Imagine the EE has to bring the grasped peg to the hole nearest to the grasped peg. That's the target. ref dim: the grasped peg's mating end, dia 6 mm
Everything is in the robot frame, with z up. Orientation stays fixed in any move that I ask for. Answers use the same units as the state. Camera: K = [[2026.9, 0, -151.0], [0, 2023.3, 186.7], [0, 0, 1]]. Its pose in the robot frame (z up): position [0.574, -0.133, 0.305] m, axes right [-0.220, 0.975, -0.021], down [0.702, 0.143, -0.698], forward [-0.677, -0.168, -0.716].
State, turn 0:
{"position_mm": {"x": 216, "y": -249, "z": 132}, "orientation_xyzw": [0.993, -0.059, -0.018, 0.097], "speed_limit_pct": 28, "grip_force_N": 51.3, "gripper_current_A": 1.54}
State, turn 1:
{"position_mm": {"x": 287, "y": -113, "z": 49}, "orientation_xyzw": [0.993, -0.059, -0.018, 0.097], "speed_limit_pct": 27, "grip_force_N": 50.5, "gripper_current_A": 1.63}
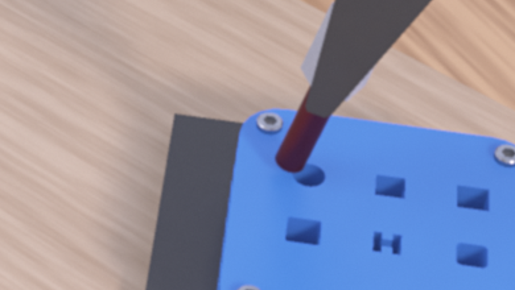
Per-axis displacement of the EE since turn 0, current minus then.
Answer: {"x": 71, "y": 136, "z": -83}
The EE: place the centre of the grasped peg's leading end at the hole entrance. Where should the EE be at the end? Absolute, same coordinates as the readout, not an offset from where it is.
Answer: {"x": 288, "y": -109, "z": 47}
